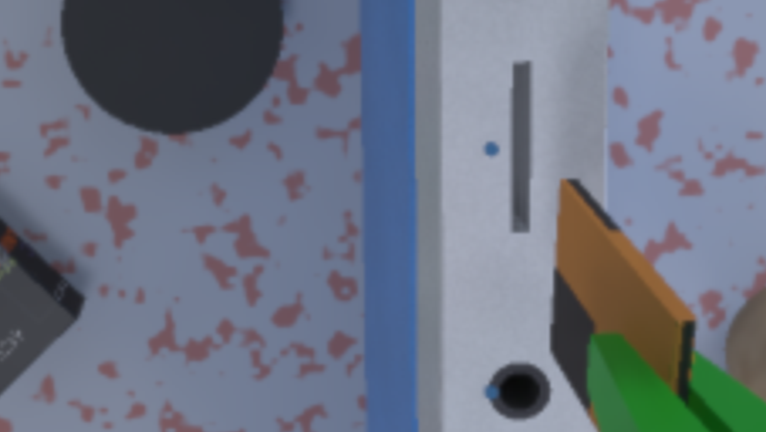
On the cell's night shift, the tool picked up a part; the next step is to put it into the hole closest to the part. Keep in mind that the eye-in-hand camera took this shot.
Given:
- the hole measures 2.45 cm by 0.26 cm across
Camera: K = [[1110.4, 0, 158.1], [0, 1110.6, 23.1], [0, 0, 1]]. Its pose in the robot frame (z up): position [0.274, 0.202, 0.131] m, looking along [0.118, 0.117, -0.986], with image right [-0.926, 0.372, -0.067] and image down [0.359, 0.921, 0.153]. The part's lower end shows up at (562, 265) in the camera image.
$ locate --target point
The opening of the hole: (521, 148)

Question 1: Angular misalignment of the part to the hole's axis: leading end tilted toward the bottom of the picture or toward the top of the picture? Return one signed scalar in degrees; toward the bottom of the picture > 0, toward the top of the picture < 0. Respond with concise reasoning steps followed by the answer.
Leading end at (562, 265)
10 mm back along its center line: (592, 308)
If it were straight, that would be at (587, 297)
The difference has a component of 11.0 px toward the bottom of the picture
At about 8.16 px/mm, that's 11.0 / 8.16 = 1.3 mm
Its tail end leans asin(1.3 / 10) = 7° that way, so its leading end points toward the top of the picture
Answer: -7
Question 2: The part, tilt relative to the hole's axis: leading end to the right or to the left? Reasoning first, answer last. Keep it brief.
Leading end at (562, 265)
10 mm back along its center line: (592, 308)
If it were straight, that would be at (587, 297)
The difference has a component of 5.8 px to the right
At about 8.78 px/mm, that's 5.8 / 8.78 = 0.7 mm
Its tail end leans asin(0.7 / 10) = 4° that way, so its leading end points to the left
Answer: Left
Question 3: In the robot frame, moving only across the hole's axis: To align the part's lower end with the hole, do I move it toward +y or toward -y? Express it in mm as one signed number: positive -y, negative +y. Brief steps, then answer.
Move to the right ≈ -1.3 mm, along [-0.93, 0.37, 0.00]
Move toward the bottom of the picture ≈ -10.5 mm, along [0.37, 0.93, 0.00]
y: -1.3 × 0.37 + -10.5 × 0.93 = -10.2 mm
Answer: 10.2
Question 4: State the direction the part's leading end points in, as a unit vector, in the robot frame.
[0.01, -0.15, -0.99]
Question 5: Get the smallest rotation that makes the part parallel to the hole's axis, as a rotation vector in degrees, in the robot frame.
[9, 1, 0]
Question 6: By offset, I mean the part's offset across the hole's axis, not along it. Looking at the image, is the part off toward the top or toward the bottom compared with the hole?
It's off toward the bottom of the image.
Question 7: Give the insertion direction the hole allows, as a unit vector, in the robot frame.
[0.00, 0.00, -1.00]
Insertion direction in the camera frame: [0.07, -0.15, 0.99]
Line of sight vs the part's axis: 34°
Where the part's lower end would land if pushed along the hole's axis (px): (526, 221)
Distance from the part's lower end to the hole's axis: 10.6 mm
